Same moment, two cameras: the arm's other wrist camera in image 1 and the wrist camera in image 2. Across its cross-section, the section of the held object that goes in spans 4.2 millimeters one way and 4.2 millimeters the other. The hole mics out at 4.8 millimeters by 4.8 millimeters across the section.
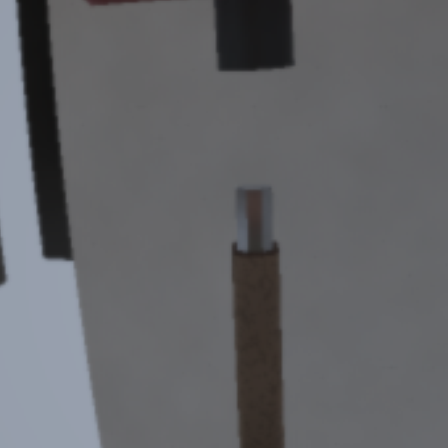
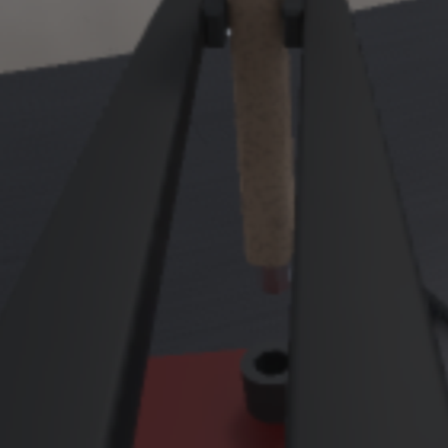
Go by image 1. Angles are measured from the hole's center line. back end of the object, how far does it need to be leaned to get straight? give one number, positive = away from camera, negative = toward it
+3°

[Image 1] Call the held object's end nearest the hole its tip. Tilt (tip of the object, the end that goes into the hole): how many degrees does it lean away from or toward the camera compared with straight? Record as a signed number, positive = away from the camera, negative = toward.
3°

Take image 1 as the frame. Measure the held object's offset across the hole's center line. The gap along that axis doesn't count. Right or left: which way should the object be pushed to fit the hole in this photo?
It should be pushed to the right.

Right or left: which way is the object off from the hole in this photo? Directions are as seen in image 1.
It's off to the left.

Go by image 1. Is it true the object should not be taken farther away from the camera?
Yes

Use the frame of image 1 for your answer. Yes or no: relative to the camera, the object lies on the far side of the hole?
Yes

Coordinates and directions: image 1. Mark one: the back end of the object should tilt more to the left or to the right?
right
